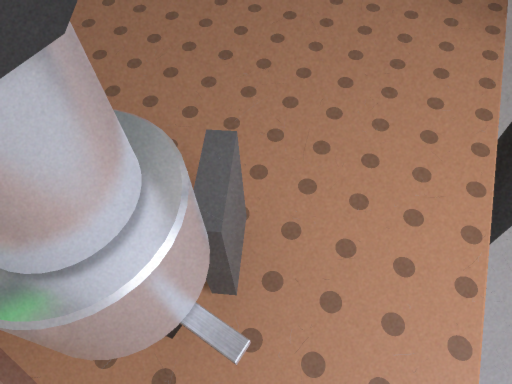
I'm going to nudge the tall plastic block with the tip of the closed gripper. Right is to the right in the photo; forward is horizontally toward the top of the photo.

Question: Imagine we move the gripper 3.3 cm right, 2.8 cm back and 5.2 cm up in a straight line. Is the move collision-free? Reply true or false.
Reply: true
